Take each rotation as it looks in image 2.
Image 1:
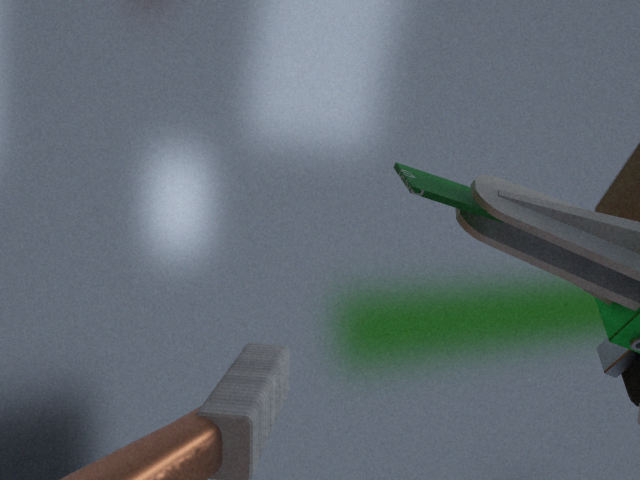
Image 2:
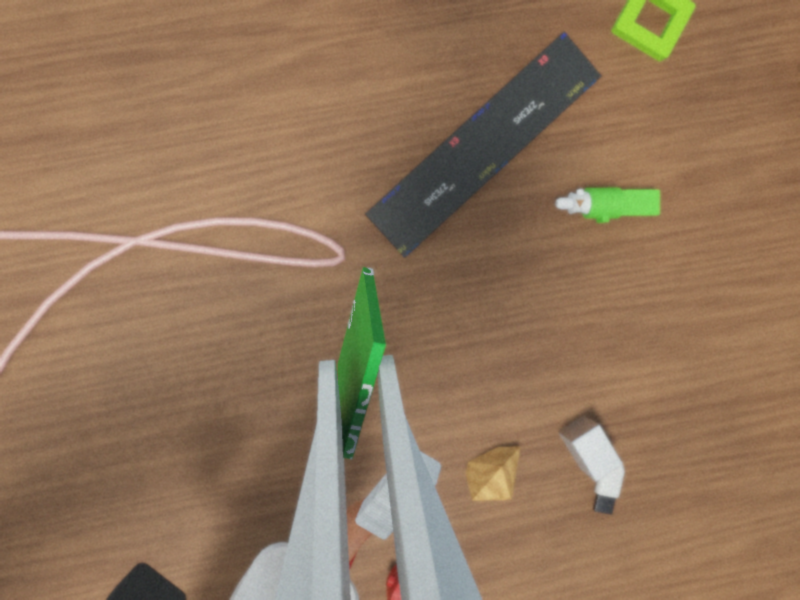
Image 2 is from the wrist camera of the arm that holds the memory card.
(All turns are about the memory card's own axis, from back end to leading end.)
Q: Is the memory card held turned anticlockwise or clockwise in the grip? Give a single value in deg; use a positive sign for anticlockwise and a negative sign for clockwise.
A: -17

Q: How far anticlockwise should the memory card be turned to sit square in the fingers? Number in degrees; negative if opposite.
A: 17
